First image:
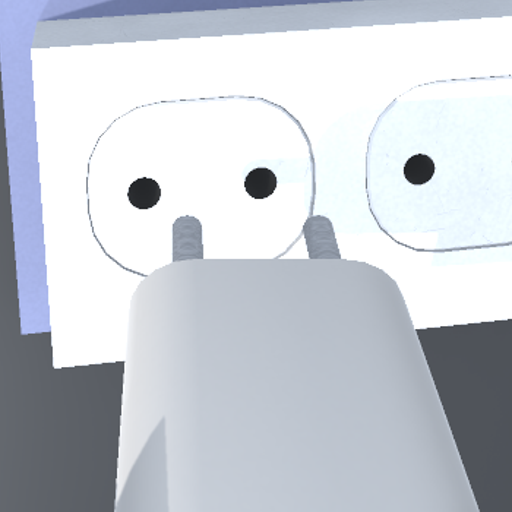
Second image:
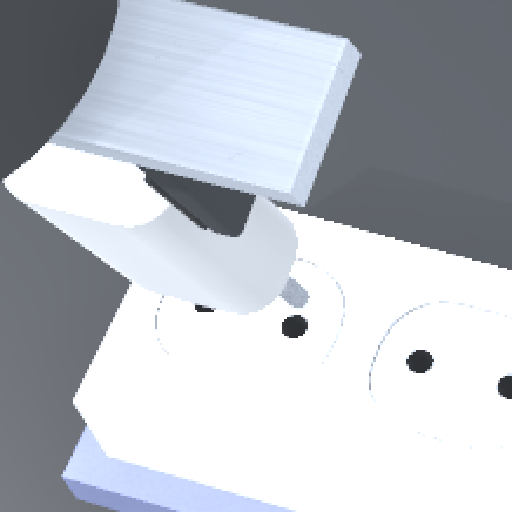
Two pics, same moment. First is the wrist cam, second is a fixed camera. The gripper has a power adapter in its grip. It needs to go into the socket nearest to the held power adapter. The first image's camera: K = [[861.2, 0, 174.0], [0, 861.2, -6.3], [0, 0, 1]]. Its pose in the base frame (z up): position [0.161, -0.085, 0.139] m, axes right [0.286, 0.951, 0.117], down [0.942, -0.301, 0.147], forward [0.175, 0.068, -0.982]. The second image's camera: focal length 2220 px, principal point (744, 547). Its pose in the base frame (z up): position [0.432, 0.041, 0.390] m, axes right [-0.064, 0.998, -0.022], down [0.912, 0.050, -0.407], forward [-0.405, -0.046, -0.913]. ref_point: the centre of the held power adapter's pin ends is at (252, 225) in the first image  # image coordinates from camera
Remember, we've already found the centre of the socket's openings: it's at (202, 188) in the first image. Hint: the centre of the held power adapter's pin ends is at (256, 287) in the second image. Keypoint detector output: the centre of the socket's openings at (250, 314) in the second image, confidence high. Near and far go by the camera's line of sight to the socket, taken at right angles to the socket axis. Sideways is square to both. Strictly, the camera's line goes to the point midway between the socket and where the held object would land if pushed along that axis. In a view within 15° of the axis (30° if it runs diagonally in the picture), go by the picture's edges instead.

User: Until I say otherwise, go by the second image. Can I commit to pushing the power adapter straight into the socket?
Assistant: No. Tilt the power adapter's rear end 14.2° right and 4.8° to the far side, pivoting on its tip. Shift the power adapter 3.2 mm left and 4.0 mm to the far side. Then slide it straight in.
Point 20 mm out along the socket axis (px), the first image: (224, 241)
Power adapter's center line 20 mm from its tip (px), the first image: (265, 325)
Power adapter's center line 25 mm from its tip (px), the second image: (199, 240)
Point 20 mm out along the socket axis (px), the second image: (226, 261)
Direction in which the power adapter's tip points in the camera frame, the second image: [0.21, 0.23, 0.95]
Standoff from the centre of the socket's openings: 14.1 mm
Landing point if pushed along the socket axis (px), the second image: (272, 324)
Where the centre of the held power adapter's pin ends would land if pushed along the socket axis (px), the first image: (234, 189)
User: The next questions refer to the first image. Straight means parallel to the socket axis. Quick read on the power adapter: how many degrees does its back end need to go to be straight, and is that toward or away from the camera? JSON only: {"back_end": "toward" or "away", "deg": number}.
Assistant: {"back_end": "toward", "deg": 9.8}
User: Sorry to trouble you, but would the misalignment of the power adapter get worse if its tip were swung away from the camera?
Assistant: No
